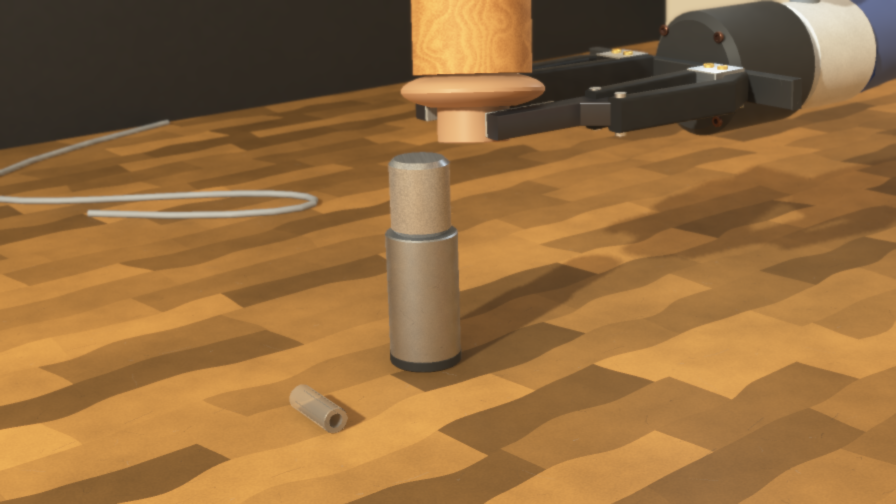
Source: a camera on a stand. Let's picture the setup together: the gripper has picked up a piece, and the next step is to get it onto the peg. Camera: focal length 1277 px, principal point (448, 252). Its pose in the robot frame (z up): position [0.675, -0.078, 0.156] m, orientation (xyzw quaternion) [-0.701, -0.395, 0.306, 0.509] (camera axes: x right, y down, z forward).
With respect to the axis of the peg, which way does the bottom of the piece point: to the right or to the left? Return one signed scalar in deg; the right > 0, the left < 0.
-0.3
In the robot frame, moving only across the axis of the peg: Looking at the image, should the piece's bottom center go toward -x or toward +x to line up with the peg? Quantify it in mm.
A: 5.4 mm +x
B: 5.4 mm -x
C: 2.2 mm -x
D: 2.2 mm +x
B
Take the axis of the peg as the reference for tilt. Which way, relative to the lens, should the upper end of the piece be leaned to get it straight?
Toward the lens
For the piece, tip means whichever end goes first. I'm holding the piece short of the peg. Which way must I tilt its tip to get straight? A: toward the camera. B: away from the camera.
B
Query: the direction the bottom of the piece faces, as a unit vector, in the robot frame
[0.14, -0.09, -0.99]
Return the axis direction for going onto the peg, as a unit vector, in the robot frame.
[0.00, 0.00, -1.00]
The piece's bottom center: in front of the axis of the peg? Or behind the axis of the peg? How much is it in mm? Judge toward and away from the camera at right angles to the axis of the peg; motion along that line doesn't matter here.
Behind, 6.1 mm
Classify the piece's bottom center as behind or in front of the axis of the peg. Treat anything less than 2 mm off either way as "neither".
Behind
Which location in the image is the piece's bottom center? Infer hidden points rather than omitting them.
(473, 141)
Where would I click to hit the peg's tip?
(418, 157)
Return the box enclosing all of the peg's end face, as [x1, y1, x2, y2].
[393, 152, 444, 163]
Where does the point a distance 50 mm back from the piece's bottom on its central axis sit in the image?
(471, 11)
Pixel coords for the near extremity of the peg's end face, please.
(418, 163)
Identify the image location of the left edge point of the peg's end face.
(393, 158)
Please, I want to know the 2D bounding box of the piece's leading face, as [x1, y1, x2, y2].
[438, 139, 509, 143]
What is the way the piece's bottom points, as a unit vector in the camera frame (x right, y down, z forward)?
[0.02, 0.99, 0.13]
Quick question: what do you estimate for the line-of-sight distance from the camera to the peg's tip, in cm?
49.7 cm
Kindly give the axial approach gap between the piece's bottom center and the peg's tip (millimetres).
4.6 mm
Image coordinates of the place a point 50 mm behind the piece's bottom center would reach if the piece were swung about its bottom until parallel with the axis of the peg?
(471, 12)
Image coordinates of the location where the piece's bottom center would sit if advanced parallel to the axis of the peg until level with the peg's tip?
(474, 152)
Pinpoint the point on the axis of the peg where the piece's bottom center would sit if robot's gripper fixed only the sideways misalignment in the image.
(418, 146)
